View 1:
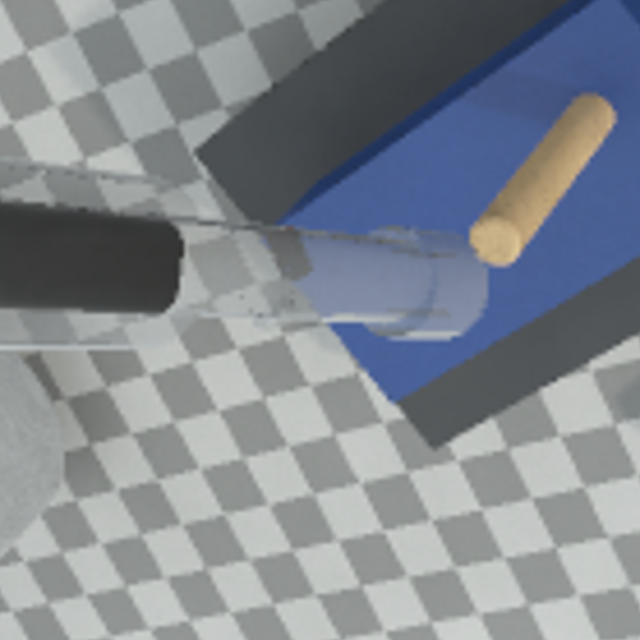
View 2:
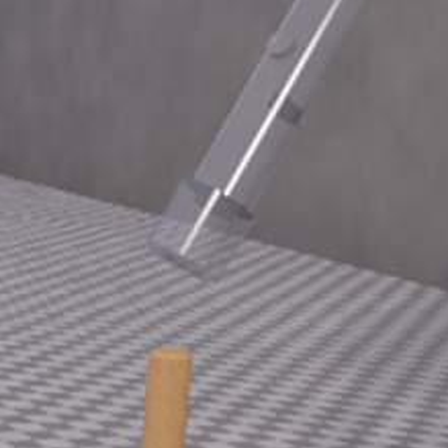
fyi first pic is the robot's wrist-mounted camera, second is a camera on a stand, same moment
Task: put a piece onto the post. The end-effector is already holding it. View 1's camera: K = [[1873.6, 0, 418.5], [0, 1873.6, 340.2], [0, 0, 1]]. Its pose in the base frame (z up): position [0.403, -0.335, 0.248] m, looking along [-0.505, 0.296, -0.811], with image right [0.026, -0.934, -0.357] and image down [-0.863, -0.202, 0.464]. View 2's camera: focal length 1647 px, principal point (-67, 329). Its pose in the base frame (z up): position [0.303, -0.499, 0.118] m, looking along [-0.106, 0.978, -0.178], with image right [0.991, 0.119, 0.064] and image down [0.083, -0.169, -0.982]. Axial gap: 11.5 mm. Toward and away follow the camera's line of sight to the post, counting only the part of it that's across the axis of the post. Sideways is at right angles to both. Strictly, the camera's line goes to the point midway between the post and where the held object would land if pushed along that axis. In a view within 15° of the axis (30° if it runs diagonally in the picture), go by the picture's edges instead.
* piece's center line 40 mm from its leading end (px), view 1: (195, 267)
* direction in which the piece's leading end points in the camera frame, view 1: [0.53, 0.01, 0.85]
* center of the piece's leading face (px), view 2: (181, 264)
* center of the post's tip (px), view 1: (493, 243)
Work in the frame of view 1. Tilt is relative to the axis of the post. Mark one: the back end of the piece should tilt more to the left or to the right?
right
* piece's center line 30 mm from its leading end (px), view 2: (293, 69)
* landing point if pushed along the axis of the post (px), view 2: (173, 349)
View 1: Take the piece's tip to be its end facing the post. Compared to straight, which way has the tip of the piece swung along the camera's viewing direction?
Away from the camera
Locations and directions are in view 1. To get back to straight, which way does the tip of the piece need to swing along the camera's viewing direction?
Toward the camera
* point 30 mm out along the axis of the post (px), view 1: (389, 378)
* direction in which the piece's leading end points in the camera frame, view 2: [-0.51, 0.86, -0.04]
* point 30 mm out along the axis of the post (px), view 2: (192, 123)
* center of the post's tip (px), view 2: (171, 351)
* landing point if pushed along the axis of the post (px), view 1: (481, 238)
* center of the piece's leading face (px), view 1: (444, 285)
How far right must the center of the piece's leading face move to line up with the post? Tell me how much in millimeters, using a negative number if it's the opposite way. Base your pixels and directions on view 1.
1
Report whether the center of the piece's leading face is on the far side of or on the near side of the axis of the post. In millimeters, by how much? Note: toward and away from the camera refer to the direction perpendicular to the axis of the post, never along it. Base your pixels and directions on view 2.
far side, 1 mm
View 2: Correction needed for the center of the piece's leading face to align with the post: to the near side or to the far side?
near side
